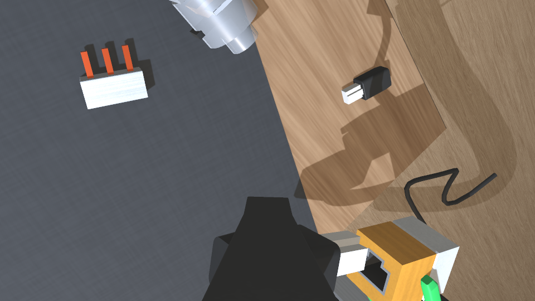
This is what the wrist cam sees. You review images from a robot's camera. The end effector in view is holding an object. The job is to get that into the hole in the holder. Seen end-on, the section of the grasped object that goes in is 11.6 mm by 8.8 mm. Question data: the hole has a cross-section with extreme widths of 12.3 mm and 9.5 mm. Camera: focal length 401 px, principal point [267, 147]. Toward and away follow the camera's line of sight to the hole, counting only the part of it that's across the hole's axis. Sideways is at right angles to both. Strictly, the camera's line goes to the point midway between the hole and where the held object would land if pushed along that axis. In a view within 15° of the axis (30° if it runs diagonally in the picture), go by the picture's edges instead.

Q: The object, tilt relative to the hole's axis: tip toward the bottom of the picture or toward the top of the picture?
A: down
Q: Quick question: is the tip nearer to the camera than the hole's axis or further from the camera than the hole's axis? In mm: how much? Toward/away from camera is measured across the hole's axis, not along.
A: 11.7 mm nearer
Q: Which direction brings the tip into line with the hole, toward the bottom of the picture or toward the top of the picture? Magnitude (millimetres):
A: 7.5 mm down
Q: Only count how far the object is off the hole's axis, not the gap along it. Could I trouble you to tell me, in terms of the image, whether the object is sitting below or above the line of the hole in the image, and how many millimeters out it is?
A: Above, 7.5 mm
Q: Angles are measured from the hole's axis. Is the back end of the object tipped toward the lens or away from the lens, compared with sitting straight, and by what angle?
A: Toward the lens, 10°
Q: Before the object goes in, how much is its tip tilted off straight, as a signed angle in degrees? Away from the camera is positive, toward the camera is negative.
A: +10°
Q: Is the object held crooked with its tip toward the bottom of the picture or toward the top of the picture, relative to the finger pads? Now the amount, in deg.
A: 8° down
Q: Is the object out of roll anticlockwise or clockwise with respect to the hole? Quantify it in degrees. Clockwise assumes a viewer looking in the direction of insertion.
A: 11° anticlockwise
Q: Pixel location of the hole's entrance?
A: [371, 271]
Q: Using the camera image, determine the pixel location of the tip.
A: [351, 251]
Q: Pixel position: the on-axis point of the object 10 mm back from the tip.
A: [327, 255]
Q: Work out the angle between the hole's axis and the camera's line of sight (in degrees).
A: 50
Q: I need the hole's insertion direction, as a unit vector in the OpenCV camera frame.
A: [0.86, -0.08, 0.50]
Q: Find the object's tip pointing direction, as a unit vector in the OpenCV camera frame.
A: [0.79, 0.03, 0.61]
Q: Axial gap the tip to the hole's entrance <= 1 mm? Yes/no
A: no
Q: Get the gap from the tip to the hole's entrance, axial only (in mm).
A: 14.8
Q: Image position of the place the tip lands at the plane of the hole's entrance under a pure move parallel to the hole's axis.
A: [386, 241]
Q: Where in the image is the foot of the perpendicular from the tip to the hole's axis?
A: [337, 282]
